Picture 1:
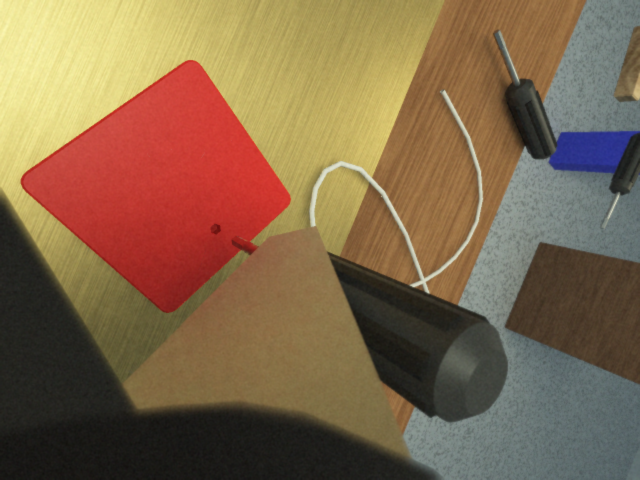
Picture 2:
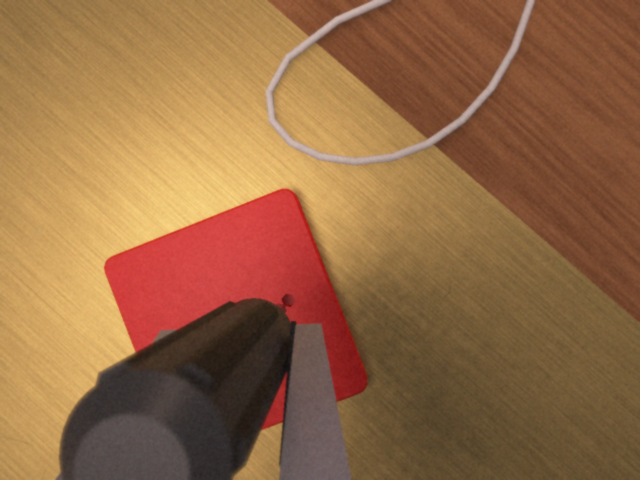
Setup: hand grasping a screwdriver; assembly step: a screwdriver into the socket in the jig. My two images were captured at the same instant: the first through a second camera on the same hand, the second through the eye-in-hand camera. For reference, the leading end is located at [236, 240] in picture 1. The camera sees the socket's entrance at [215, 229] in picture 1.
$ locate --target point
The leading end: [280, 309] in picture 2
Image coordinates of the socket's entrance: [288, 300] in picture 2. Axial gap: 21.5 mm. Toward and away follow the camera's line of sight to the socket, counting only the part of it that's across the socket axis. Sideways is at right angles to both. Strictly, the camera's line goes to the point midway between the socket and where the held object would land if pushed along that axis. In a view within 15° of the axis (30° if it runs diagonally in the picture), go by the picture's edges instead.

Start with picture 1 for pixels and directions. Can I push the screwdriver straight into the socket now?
Yes. It's lined up and straight, so push it straight in.

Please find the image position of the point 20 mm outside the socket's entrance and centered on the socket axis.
[234, 239]

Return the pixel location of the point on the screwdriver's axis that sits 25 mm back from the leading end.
[267, 258]

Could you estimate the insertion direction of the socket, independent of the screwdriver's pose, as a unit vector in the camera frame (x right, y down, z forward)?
[-0.55, -0.21, 0.81]

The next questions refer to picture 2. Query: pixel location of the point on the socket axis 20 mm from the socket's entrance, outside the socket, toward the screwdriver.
[280, 309]

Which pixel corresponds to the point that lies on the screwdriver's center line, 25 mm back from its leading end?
[265, 325]

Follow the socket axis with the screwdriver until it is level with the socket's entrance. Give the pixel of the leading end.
[288, 300]

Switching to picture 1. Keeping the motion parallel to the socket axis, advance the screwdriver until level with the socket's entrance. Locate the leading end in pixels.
[216, 229]

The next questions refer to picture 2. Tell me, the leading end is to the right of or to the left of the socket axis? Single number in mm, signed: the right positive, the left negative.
0.2
